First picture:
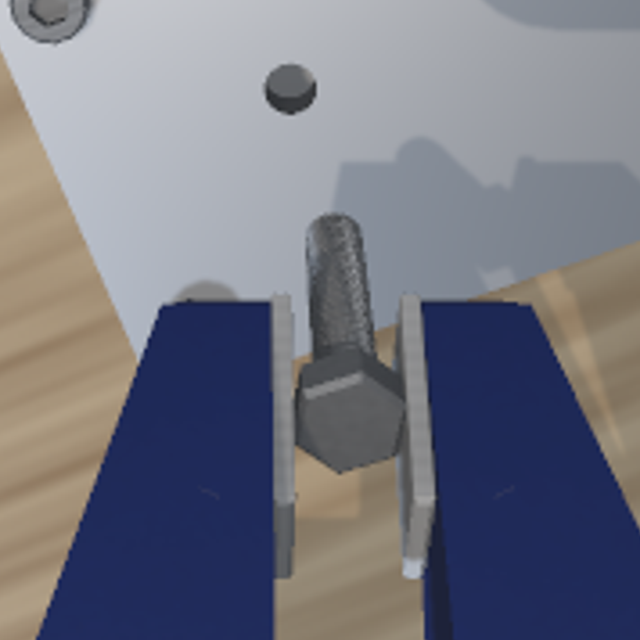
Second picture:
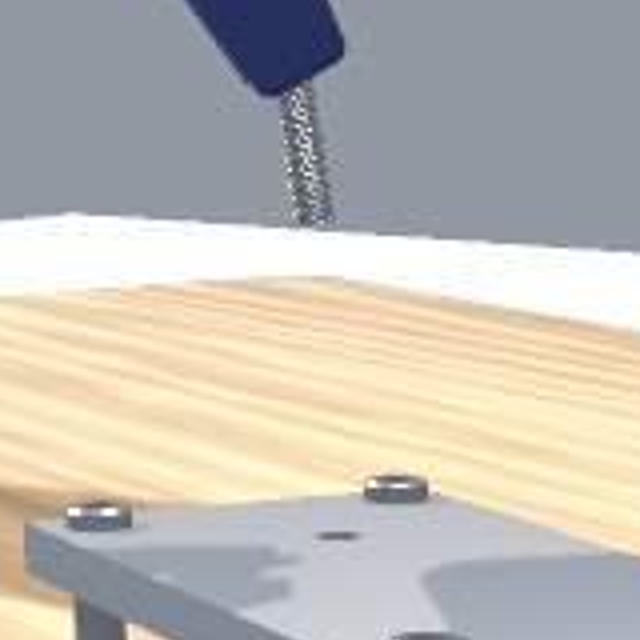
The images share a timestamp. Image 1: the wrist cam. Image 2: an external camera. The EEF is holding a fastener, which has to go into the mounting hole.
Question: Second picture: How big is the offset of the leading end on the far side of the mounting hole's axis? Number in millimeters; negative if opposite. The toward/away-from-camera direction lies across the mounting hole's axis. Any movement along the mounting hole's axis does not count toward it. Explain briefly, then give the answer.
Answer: The second picture: leading end at [315, 222], mounting hole at [338, 536]
The first picture: leading end at [333, 237], mounting hole at [290, 89]
Let g be the gap along the axis, d the offset away from the second picture's camera, and s the offset to the right in the second picture
s ≈ -1.6 mm
In the second picture it looks 28.5 mm out along the axis: 0.98 g + 0.18 d = 28.5
In the first picture it looks 2.2 mm across the axis (right is positive): -0.99 d + 0.17 s = 2.2
Solving: g = 29.5 mm, d = -2.5 mm
Final answer: -2.5

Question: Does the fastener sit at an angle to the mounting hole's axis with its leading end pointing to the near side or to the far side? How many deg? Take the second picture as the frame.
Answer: 1 degree to the far side

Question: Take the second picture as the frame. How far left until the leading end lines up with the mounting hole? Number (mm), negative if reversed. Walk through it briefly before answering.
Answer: Leading end at [315, 222], mounting hole at [338, 536]
Gap along the axis ≈ 29.4 mm
Pushed straight in, it lands at [320, 541]
Its miss has a component of 17.7 px left
Scale that way ≈ 10.79 px/mm
Offset = 17.7 / 10.79 = 1.6 mm
Final answer: -1.6
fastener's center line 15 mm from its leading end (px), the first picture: [344, 356]
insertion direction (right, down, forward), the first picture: [0.00, -0.38, 0.93]
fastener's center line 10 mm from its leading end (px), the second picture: [299, 115]
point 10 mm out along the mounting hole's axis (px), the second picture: [336, 428]
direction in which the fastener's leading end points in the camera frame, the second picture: [0.15, 0.99, 0.00]
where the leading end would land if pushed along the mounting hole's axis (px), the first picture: [318, 110]
